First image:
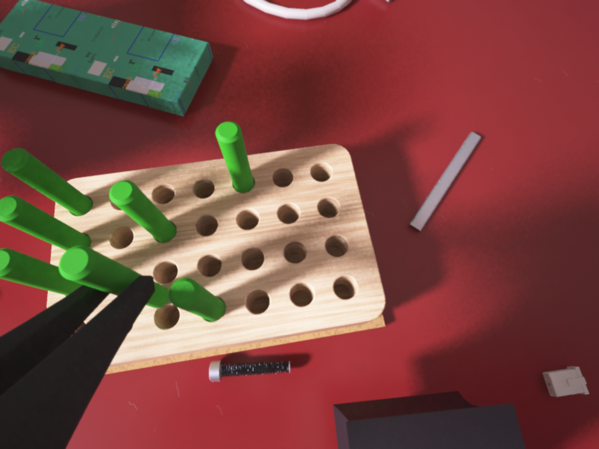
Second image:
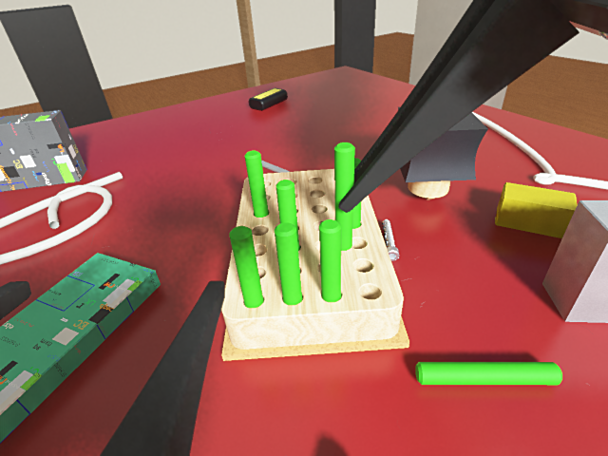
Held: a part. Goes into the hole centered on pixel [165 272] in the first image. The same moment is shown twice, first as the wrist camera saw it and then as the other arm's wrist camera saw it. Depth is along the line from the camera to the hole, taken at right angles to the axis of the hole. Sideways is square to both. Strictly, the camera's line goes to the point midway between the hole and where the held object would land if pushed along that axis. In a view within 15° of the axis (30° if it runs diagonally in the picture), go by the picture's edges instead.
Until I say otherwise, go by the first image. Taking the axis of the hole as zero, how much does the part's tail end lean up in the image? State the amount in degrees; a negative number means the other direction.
0
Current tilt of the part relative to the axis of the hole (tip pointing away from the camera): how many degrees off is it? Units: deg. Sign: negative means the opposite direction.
0
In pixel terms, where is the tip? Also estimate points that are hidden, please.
(159, 297)
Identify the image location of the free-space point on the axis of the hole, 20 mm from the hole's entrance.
(148, 261)
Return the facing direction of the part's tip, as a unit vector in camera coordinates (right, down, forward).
[-0.01, 0.35, 0.94]
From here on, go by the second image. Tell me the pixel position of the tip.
(343, 247)
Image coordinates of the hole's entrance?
(324, 245)
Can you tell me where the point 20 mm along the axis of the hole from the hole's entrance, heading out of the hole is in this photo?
(323, 217)
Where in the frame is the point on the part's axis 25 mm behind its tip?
(343, 211)
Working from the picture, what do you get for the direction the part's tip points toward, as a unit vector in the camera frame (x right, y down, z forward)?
[0.06, 0.81, 0.59]
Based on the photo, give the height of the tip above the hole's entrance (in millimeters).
0.1
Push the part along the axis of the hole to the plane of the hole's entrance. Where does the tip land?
(343, 247)
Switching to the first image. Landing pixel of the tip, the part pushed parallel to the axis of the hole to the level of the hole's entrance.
(159, 297)
